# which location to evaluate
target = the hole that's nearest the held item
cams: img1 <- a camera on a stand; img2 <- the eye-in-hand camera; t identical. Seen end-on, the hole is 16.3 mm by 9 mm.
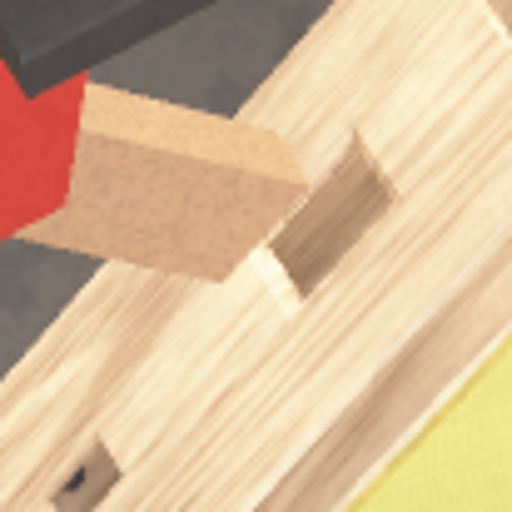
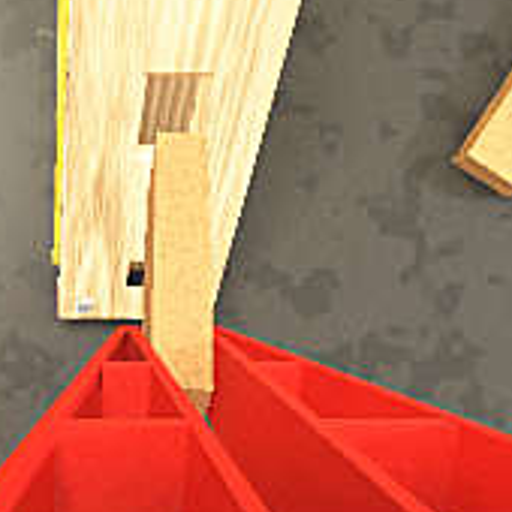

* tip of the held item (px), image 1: (250, 208)
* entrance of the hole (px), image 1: (320, 222)
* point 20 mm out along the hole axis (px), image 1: (197, 202)
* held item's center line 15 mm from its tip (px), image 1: (152, 184)
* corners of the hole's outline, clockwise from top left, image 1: (346, 139), (387, 201), (294, 303), (254, 242)
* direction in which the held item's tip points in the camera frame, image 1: [0.74, 0.21, 0.64]
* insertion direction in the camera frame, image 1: [0.72, 0.16, 0.68]
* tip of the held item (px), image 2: (175, 168)
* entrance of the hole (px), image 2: (168, 118)
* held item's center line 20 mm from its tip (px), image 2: (175, 262)
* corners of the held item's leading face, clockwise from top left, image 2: (156, 130), (208, 134), (193, 202), (146, 199)
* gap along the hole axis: 12 mm
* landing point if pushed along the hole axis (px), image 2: (171, 115)
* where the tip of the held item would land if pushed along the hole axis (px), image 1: (326, 220)
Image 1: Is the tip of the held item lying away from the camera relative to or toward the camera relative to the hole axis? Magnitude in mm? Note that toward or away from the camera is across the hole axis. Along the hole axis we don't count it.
toward, 1 mm
